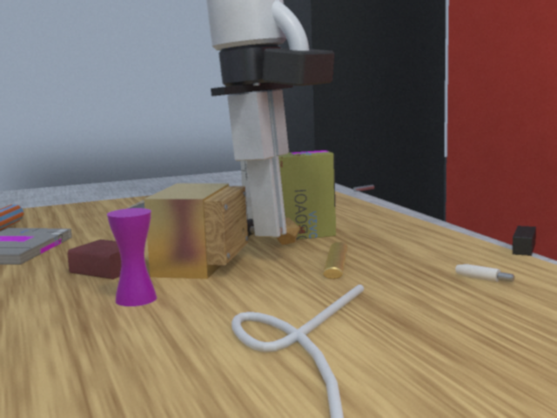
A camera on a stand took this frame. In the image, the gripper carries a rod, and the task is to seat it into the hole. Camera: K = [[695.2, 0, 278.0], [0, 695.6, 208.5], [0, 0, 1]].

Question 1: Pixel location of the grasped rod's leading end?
(252, 229)

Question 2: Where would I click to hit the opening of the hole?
(243, 231)

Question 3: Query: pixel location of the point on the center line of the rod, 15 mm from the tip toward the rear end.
(267, 229)

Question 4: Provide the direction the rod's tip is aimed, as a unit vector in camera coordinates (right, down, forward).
[-0.83, 0.00, 0.55]

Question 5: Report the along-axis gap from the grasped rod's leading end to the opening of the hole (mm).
6.7

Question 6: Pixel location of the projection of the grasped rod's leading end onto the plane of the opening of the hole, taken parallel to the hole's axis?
(243, 229)

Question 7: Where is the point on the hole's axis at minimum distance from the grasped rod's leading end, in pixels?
(251, 231)

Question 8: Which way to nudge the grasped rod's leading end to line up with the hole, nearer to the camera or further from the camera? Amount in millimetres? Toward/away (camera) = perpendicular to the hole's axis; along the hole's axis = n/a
Can't tell exactly from this view: probably between 9.0 mm nearer and 4.0 mm further. I'd look again from closer, or from another side.

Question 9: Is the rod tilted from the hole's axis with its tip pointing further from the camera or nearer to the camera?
Further

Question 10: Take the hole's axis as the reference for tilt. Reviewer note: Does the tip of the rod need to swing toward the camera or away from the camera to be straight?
The tip needs to swing 21° toward the camera.
